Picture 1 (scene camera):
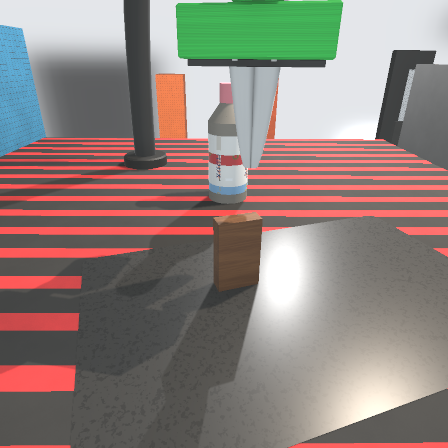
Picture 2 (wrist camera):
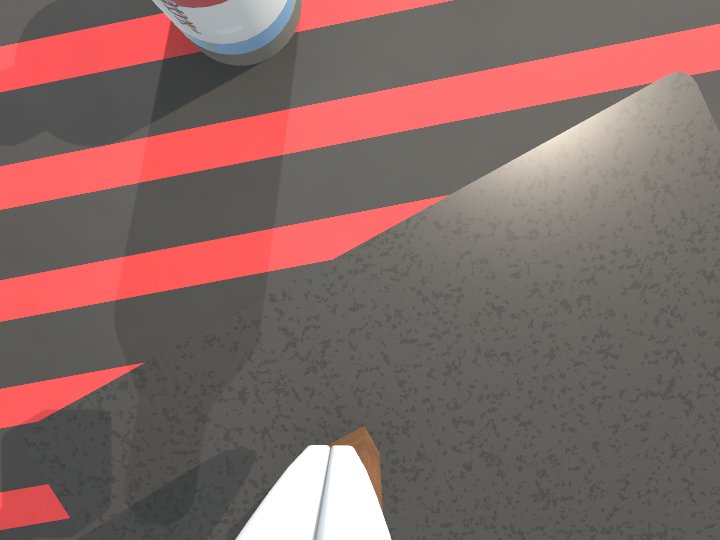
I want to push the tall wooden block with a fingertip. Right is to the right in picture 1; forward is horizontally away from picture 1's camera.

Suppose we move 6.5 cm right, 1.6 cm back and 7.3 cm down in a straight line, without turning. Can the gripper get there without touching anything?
Yes
